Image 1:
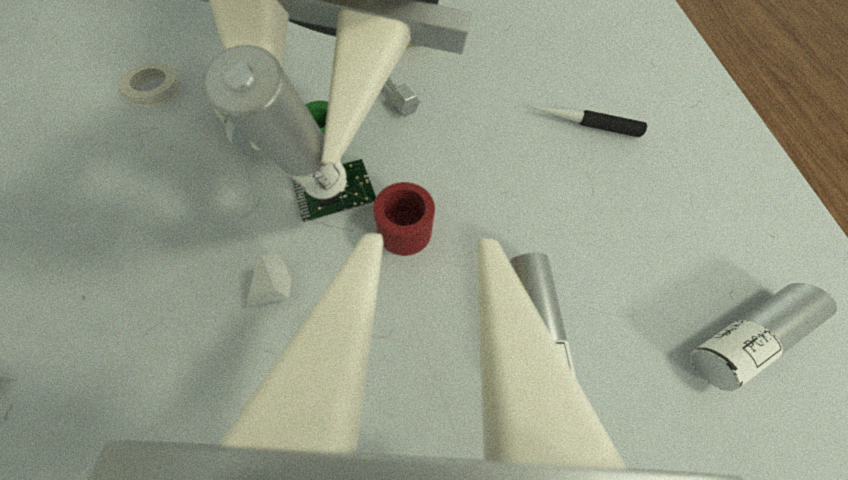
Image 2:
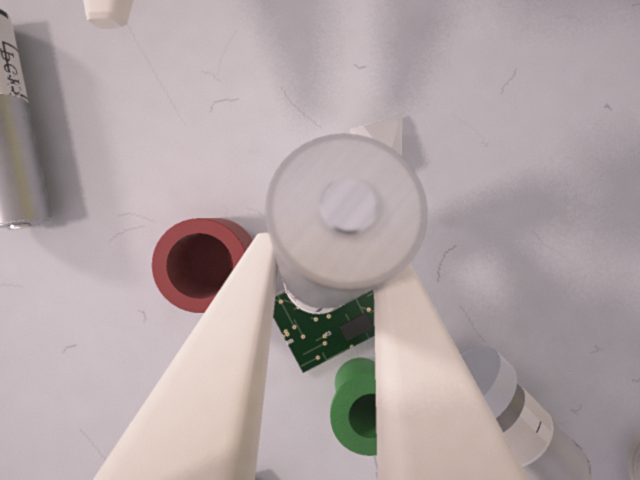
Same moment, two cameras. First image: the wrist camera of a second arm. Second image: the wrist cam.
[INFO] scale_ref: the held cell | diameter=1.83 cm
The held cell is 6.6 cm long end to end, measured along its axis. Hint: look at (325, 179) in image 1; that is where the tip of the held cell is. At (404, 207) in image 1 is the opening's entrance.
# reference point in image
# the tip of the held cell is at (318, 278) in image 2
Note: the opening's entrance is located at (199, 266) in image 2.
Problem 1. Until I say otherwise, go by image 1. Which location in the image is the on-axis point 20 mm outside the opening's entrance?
(403, 180)
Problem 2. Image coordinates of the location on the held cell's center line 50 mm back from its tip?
(271, 114)
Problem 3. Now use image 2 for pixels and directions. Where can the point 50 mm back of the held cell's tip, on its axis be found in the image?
(335, 237)
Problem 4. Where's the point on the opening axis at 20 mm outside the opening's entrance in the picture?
(178, 276)
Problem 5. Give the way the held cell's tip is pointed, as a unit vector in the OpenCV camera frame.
[-0.05, 0.21, 0.98]
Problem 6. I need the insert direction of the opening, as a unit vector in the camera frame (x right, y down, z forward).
[-0.04, -0.06, 1.00]
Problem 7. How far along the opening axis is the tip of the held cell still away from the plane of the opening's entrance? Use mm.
10.8 mm
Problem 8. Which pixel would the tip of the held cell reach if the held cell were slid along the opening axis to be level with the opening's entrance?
(316, 273)
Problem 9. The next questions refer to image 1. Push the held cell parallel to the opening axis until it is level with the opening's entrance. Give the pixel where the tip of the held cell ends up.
(330, 193)
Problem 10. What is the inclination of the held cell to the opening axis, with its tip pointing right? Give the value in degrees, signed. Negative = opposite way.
+6
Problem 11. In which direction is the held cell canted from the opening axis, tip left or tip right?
Right
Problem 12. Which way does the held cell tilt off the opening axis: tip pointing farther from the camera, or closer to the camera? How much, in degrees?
Farther, 14 deg
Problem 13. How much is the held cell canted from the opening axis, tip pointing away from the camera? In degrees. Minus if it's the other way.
+14
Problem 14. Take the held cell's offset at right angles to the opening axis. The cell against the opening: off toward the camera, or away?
away
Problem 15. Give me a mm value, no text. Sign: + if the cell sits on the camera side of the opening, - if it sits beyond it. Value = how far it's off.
-13.9
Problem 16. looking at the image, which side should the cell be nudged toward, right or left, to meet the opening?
right
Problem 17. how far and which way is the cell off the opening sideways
30.9 mm left
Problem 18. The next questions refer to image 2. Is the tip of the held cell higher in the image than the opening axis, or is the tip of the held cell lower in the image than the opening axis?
Lower
